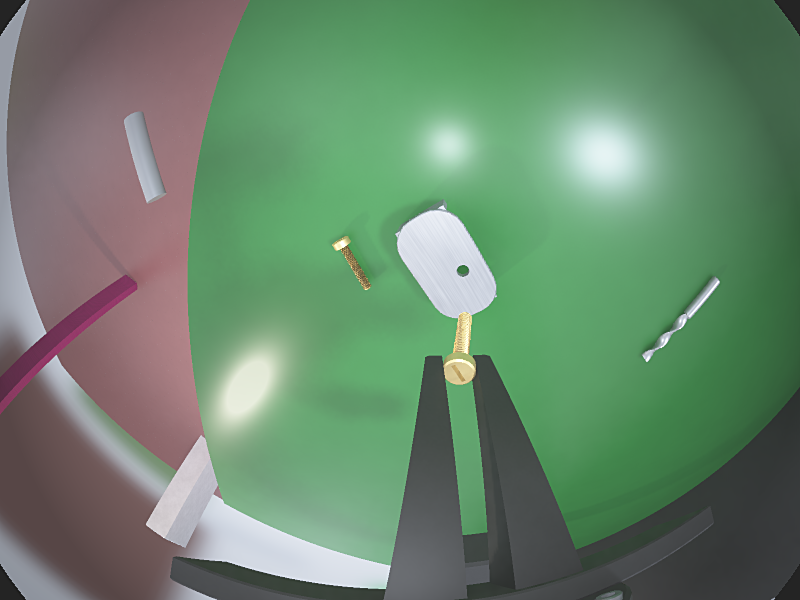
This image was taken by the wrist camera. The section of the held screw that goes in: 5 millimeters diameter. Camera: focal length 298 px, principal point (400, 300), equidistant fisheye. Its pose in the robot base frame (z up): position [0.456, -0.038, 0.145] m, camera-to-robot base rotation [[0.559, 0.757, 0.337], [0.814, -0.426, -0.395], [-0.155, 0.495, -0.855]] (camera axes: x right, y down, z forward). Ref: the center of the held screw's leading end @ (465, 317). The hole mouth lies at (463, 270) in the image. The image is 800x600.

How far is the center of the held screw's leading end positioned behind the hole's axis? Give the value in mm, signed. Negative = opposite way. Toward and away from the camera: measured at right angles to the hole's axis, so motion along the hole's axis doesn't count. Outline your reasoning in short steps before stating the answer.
Tip at (465, 317), hole at (463, 270)
Gap along the axis ≈ 35.0 mm
Pushed straight in, it lands at (462, 276)
Its miss has a component of 5.3 px away from the viewer
Scale that way ≈ 1.96 px/mm
Offset = 5.3 / 1.96 = 2.7 mm
So: 2.7
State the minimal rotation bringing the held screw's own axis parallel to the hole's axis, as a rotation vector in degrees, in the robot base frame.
[-3, 4, 0]
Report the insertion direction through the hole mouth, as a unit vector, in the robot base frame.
[0.00, 0.00, -1.00]
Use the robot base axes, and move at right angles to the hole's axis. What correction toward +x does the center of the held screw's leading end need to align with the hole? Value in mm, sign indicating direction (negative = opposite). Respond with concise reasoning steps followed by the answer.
Move to the right ≈ 0.4 mm, along [0.42, 0.91, 0.00]
Move away from the viewer ≈ -2.7 mm, along [0.91, -0.42, 0.00]
x: 0.4 × 0.42 + -2.7 × 0.91 = -2.3 mm
So: -2.3
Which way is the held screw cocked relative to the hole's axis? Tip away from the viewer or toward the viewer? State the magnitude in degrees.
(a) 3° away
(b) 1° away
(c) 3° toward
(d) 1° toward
a
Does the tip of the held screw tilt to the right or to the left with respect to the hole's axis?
right
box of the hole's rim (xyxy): [456, 265, 469, 276]
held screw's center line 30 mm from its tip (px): (458, 371)
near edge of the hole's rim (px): (462, 265)
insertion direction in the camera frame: [0.16, -0.49, 0.85]
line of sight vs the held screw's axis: 31°
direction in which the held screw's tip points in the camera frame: [0.24, -0.46, 0.86]
